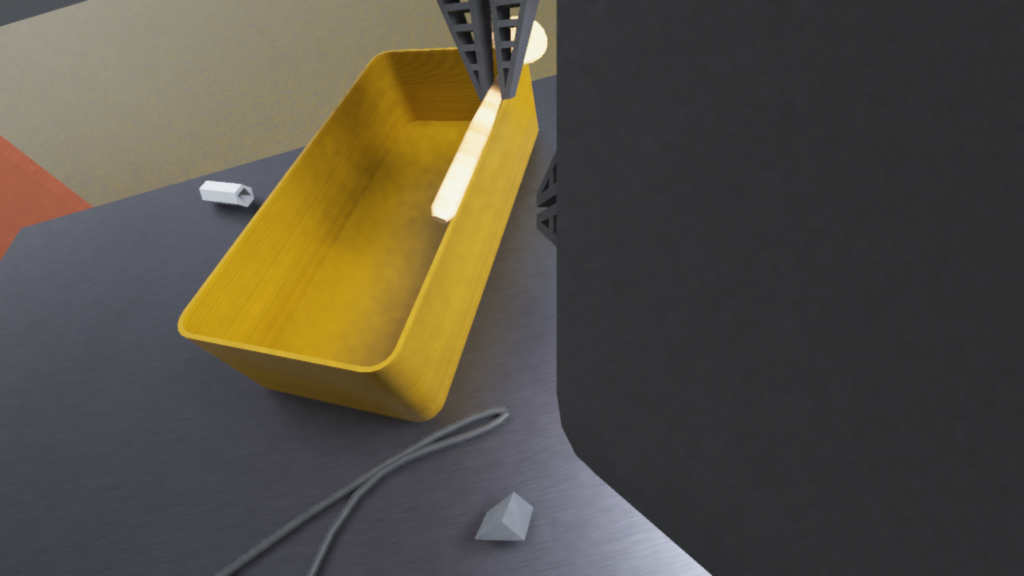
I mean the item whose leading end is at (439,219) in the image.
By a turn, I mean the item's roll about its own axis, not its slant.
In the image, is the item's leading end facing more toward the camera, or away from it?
Toward
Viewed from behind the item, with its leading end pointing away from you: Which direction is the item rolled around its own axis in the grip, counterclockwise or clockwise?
Counterclockwise
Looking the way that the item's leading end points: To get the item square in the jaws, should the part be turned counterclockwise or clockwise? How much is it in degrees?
Clockwise, 25 degrees
